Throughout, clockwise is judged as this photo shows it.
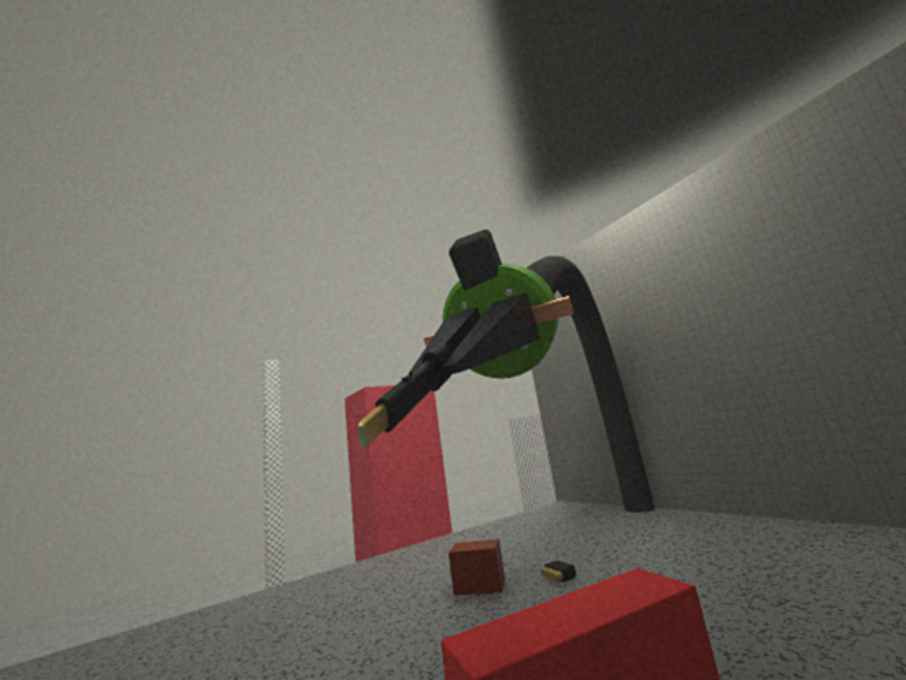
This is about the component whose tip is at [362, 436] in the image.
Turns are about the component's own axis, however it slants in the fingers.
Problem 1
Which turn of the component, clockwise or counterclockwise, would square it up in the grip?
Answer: counterclockwise
